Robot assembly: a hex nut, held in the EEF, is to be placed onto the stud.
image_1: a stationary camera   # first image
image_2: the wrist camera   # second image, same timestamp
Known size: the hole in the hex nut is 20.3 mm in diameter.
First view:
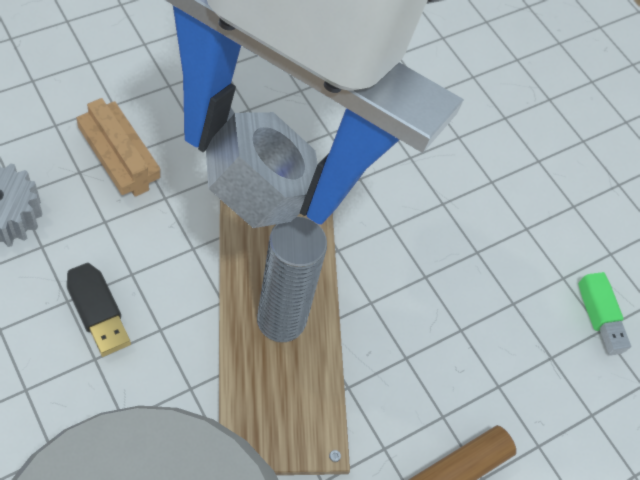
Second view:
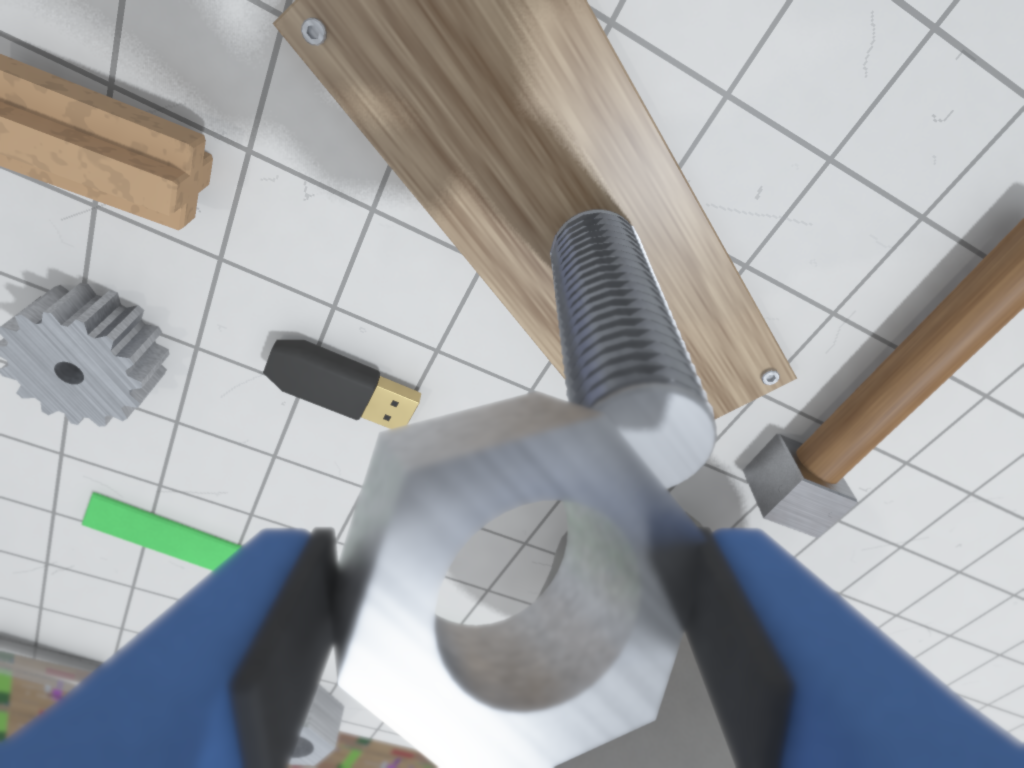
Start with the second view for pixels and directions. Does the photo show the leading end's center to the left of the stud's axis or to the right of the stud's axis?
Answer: left
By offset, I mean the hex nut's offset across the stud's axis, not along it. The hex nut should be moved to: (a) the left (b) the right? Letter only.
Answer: b
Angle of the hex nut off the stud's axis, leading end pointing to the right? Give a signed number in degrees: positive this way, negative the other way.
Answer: -23
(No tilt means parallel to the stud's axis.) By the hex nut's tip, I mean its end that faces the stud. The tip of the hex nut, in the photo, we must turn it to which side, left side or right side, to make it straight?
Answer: right
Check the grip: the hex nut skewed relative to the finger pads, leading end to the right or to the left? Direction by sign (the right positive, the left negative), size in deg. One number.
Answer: -19
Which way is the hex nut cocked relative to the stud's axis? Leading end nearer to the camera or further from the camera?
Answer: further
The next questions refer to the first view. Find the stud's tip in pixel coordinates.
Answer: [298, 240]
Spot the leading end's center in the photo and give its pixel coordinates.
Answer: [248, 184]
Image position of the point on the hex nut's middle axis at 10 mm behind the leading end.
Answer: [266, 166]
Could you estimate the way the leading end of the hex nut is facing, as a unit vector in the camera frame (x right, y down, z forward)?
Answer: [-0.61, 0.55, 0.57]
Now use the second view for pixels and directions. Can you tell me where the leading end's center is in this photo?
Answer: [488, 541]
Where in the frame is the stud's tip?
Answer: [646, 445]
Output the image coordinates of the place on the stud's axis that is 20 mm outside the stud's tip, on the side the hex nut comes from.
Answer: [678, 564]
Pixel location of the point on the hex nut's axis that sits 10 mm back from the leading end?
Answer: [517, 576]
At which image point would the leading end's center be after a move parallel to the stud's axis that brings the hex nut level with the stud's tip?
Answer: [491, 451]
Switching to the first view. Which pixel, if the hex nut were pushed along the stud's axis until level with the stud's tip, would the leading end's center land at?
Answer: [245, 209]
